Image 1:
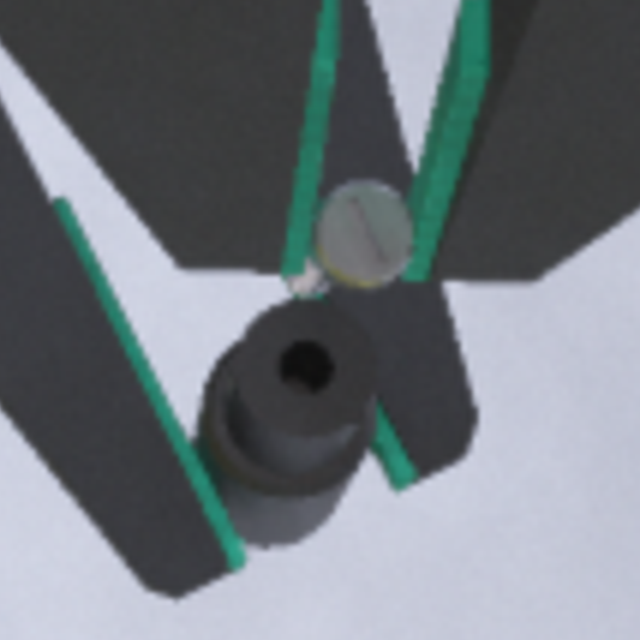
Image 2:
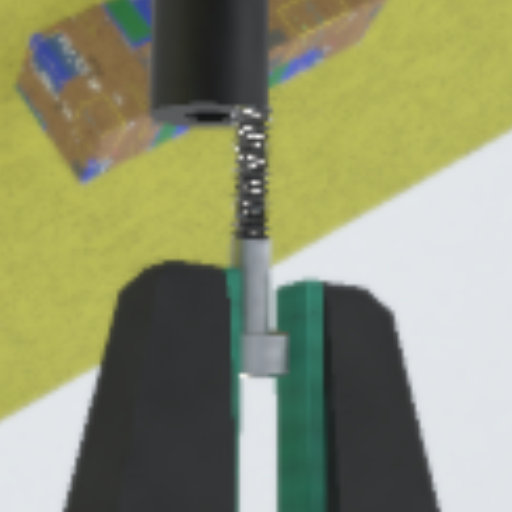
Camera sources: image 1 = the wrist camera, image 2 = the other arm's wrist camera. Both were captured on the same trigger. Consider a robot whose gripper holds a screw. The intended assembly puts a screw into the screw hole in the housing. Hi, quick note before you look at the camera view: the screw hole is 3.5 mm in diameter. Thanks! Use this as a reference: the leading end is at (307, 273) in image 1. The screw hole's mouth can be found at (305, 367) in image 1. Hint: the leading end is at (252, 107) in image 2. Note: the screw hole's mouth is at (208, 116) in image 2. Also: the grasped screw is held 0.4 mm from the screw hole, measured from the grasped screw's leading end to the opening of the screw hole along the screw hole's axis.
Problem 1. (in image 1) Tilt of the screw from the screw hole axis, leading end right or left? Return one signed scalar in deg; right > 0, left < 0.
-7

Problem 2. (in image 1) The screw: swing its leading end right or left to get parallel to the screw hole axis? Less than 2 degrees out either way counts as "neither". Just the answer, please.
right

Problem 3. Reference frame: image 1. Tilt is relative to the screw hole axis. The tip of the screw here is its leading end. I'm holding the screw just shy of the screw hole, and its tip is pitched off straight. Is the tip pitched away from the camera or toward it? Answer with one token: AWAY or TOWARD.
AWAY

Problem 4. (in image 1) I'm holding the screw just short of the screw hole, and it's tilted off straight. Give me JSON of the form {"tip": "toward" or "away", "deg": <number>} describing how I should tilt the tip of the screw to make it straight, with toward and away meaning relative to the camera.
{"tip": "toward", "deg": 7}

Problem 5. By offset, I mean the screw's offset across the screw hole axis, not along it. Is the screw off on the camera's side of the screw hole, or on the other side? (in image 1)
the other side
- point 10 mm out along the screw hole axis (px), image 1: (321, 327)
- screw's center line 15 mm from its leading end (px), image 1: (353, 241)
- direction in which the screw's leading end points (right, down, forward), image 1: [-0.13, 0.03, 0.99]
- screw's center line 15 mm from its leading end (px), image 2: (249, 322)
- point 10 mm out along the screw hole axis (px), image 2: (206, 252)
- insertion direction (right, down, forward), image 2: [0.03, -0.97, 0.25]
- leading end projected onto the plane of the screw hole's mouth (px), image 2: (252, 102)
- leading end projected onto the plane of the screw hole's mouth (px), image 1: (307, 274)
